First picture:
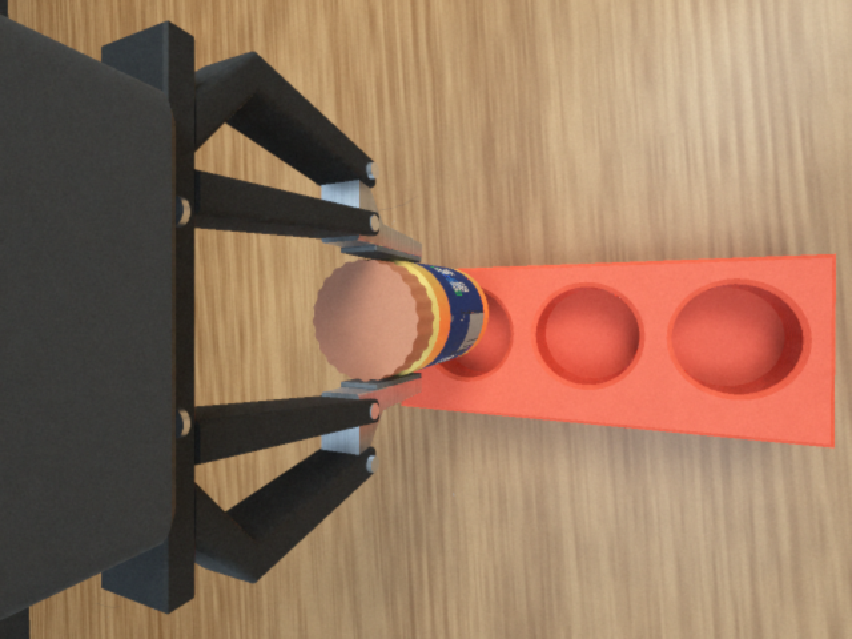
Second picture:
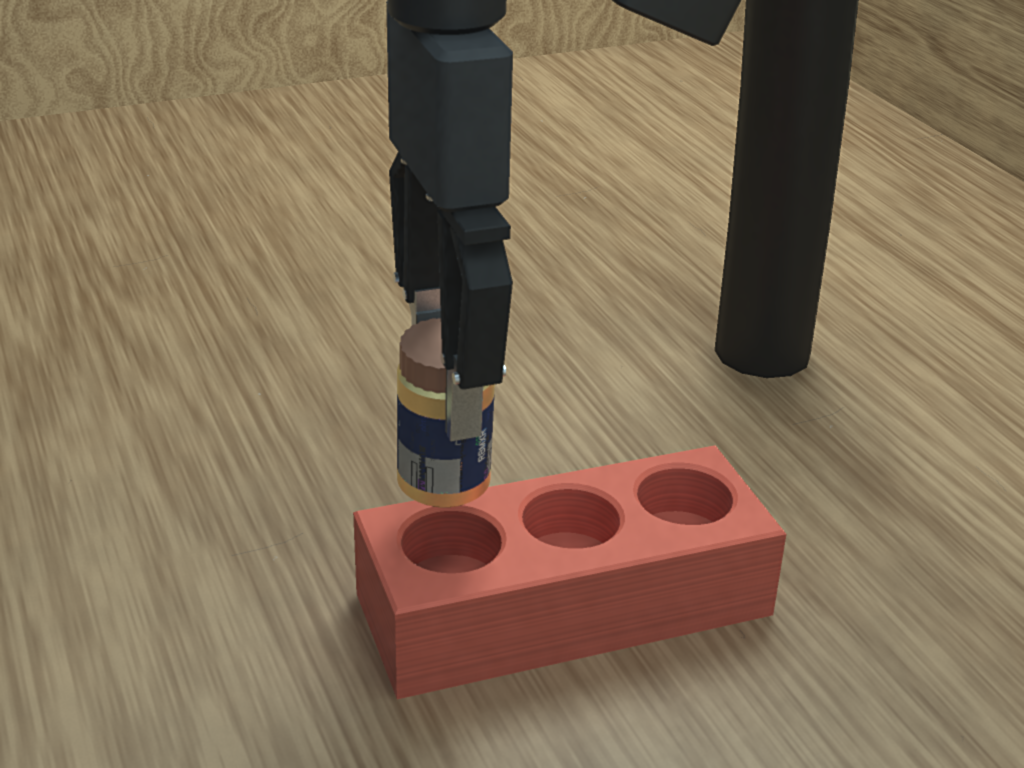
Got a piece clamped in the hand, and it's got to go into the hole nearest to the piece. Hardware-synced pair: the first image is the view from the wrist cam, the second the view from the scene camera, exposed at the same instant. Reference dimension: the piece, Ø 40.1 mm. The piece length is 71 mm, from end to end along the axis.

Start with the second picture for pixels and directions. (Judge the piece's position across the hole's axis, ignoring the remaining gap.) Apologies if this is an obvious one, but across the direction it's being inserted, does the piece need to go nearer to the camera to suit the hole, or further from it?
nearer
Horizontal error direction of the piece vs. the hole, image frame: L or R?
L
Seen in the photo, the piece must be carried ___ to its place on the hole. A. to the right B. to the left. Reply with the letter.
A
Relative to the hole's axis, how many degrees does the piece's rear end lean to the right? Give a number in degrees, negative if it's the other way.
1
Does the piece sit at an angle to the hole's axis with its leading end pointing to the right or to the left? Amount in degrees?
Left, 1 degree
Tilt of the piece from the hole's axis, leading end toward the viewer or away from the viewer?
Away
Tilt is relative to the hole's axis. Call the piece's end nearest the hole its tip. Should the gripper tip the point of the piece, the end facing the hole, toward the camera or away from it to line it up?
Toward the camera
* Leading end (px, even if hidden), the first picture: [446, 313]
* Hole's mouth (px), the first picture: [465, 333]
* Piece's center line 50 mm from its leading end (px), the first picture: [394, 317]
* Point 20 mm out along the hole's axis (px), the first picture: [450, 334]
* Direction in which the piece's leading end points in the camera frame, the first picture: [0.42, -0.04, 0.91]
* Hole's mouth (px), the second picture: [451, 537]
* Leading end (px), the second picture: [443, 480]
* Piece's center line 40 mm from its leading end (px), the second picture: [445, 405]
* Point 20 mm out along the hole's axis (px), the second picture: [451, 500]
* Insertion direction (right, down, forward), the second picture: [-0.03, 0.84, 0.53]
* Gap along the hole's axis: 23.9 mm
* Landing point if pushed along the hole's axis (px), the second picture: [443, 525]
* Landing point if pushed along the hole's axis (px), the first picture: [464, 313]
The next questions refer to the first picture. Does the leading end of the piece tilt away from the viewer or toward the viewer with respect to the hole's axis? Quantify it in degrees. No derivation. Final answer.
0 degrees
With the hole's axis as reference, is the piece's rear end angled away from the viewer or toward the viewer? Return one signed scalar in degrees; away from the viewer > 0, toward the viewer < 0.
0
